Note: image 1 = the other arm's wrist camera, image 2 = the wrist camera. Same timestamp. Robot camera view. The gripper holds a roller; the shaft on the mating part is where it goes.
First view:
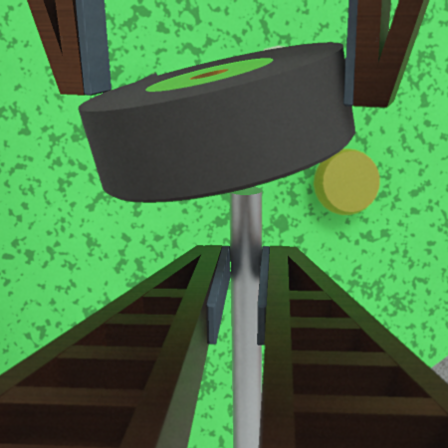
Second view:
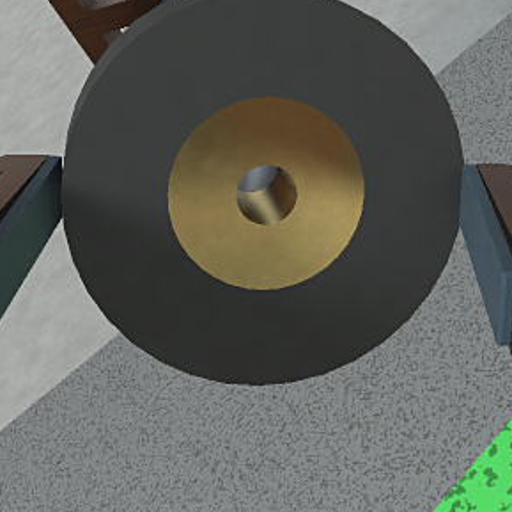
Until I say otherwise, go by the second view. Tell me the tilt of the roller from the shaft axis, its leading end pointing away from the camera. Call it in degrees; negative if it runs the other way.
7
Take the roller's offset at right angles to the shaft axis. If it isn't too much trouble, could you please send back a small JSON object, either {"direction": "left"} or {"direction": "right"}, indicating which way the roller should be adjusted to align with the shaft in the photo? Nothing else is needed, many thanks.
{"direction": "right"}
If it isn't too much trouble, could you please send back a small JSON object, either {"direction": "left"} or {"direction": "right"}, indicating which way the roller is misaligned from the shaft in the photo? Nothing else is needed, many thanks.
{"direction": "left"}
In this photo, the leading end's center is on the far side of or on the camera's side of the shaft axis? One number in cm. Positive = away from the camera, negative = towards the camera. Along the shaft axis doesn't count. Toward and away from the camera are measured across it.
-0.9
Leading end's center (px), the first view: (228, 158)
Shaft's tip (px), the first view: (245, 190)
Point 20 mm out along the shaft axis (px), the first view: (245, 76)
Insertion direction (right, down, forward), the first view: [0.02, 0.93, 0.38]
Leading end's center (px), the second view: (250, 165)
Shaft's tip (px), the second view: (255, 214)
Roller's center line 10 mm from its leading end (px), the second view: (261, 186)
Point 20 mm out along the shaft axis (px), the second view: (245, 279)
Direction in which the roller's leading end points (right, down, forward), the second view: [-0.12, -0.23, 0.97]
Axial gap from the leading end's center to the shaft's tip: 0.8 cm
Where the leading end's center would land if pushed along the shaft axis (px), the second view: (254, 145)
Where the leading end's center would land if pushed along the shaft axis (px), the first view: (228, 203)
